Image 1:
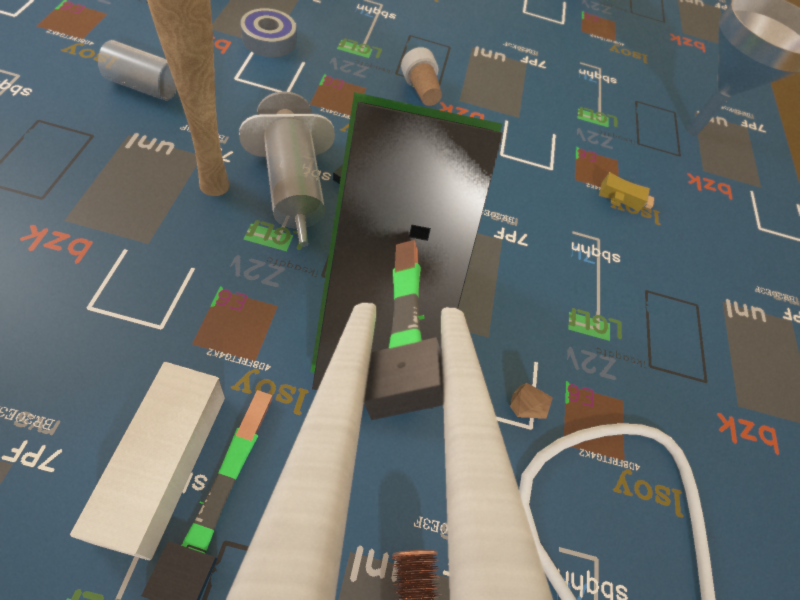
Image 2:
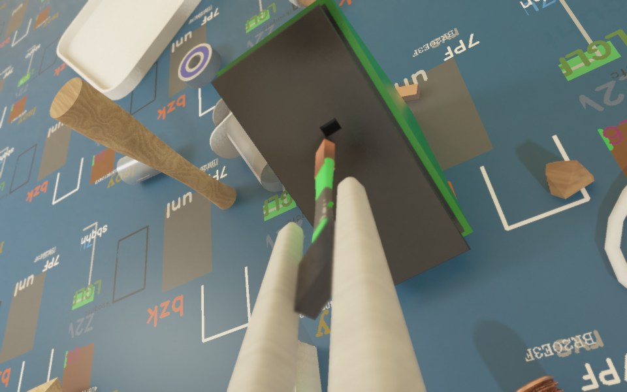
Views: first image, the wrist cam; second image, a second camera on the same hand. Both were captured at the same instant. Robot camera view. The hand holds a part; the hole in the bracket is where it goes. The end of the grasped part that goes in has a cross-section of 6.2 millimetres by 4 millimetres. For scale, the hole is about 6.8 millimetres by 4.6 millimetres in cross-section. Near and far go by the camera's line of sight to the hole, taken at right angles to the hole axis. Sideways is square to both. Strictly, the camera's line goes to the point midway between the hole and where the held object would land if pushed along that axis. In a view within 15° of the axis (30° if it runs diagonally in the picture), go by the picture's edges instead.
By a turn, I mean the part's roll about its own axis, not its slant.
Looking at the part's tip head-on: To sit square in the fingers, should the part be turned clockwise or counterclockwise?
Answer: Counterclockwise
